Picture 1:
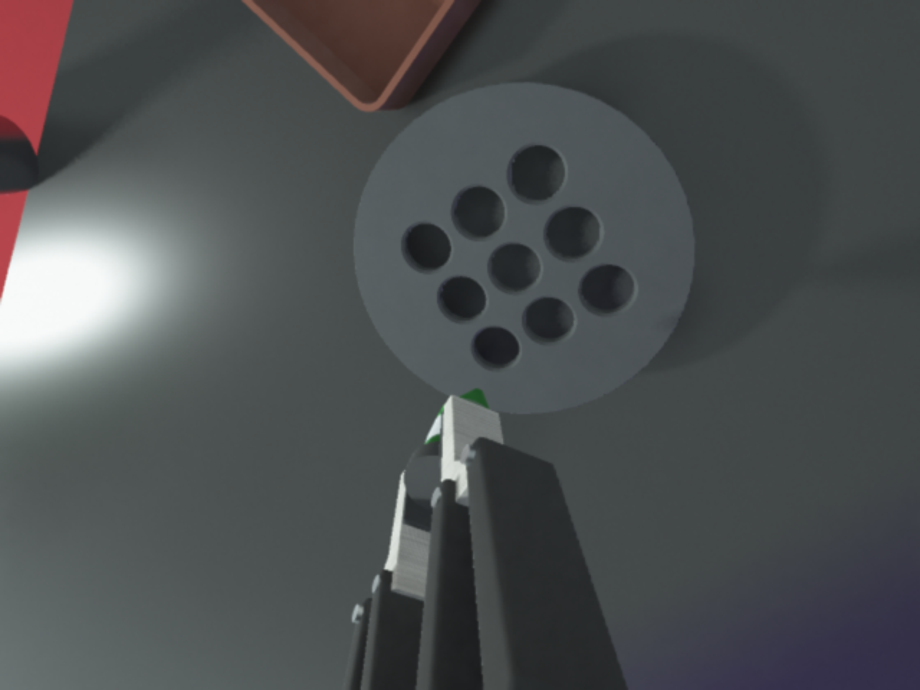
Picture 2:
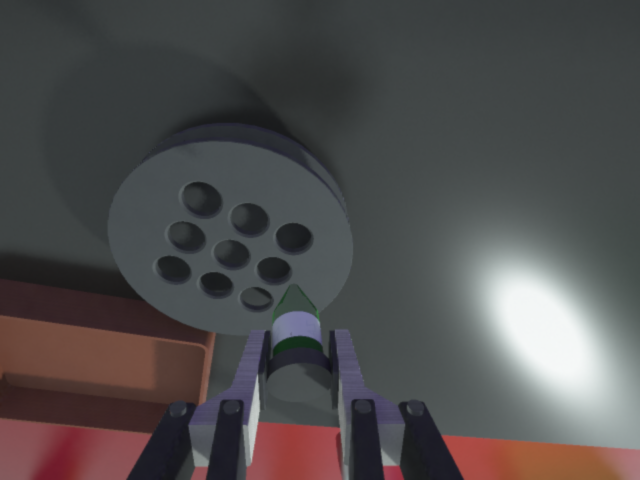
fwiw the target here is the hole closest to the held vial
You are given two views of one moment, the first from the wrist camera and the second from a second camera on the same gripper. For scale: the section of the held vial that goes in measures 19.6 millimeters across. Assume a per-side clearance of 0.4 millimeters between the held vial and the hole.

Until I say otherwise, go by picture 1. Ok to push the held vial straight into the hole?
Not yet. Swing the held vial's rear end 4 deg towards the camera, pivoting on its leading end. Move the held vial 1 mm right and 1 mm towards the camera. Then slide it straight in.
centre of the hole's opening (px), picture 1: x=496, y=349
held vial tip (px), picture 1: x=477, y=393
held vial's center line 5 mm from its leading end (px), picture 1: x=474, y=401
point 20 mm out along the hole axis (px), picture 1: x=488, y=370
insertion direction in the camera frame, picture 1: [0.24, -0.40, 0.88]
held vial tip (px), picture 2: x=293, y=287
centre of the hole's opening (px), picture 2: x=293, y=239
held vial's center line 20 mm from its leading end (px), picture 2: x=295, y=320
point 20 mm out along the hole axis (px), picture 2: x=292, y=262
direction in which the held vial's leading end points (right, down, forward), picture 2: [-0.08, -0.56, 0.82]
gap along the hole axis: 38 mm
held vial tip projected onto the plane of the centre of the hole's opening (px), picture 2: x=295, y=240
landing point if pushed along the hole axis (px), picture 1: x=493, y=350

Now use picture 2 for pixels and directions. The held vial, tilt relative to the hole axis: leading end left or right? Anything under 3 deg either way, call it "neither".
left

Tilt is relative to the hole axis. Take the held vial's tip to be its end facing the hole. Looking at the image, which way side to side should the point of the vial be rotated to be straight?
Right
